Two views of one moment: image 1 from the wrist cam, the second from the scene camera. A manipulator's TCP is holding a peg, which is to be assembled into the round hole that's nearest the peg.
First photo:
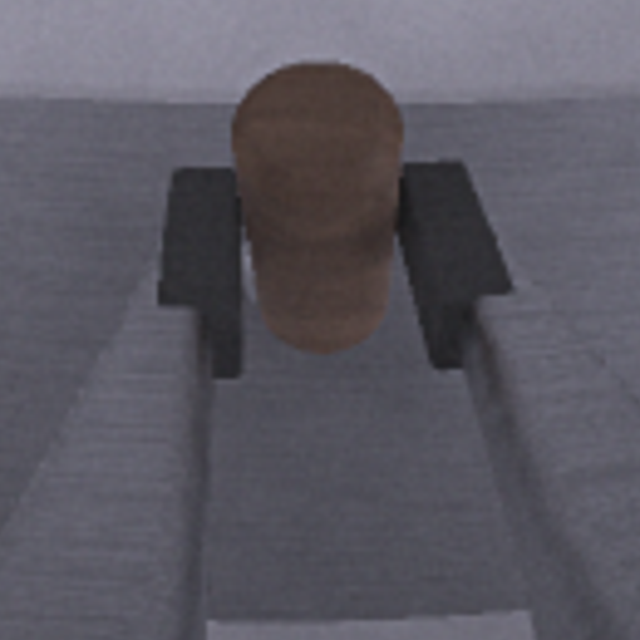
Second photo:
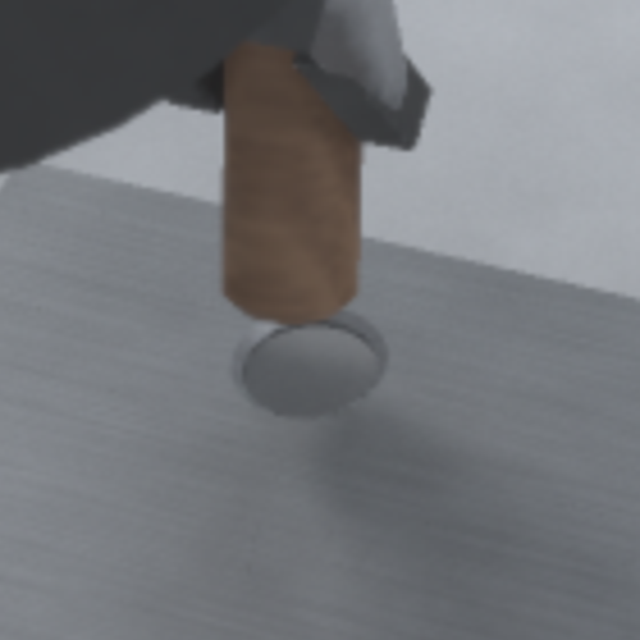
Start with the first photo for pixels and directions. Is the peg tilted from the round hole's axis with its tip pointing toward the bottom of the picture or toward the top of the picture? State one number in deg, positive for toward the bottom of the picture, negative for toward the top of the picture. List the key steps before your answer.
Tip at (323, 299)
30 mm back along its center line: (318, 178)
If it were straight, that would be at (344, 307)
The difference has a component of 131.0 px toward the top of the picture
At about 10.99 px/mm, that's 131.0 / 10.99 = 11.9 mm
Its rear end leans asin(11.9 / 30) = 23° that way, so its tip points toward the bottom of the picture
Answer: 23

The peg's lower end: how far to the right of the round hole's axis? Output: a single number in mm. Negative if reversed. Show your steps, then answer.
Tip at (323, 299), round hole at (311, 264)
Gap along the axis ≈ 12.4 mm
Pushed straight in, it lands at (317, 297)
Its miss has a component of 5.5 px to the right
Scale that way ≈ 8.15 px/mm
Offset = 5.5 / 8.15 = 0.7 mm
Answer: 0.7

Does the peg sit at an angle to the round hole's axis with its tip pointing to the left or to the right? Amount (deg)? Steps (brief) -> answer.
Tip at (323, 299)
30 mm back along its center line: (318, 178)
If it were straight, that would be at (344, 307)
The difference has a component of 22.3 px to the left
At about 11.3 px/mm, that's 22.3 / 11.3 = 2.0 mm
Its rear end leans asin(2.0 / 30) = 4° that way, so its tip points to the right
Answer: Right, 4 deg

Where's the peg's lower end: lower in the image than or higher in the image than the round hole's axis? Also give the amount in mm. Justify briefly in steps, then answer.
Tip at (323, 299), round hole at (311, 264)
Gap along the axis ≈ 12.4 mm
Pushed straight in, it lands at (317, 297)
Its miss has a component of 33.0 px toward the bottom of the picture
Scale that way ≈ 7.88 px/mm
Offset = 33.0 / 7.88 = 4.2 mm
Answer: Lower, 4.2 mm
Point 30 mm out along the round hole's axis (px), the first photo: (327, 262)
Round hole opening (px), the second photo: (309, 361)
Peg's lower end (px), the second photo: (290, 305)
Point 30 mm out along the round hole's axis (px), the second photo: (285, 155)
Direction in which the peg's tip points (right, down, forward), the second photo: [-0.04, 0.97, 0.24]
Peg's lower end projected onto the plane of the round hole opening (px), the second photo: (300, 388)
